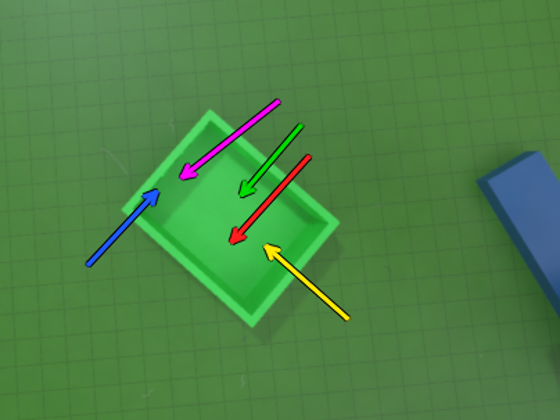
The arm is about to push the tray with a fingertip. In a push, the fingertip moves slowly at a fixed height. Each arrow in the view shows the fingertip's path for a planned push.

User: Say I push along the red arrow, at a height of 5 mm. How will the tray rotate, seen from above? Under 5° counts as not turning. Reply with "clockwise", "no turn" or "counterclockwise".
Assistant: clockwise
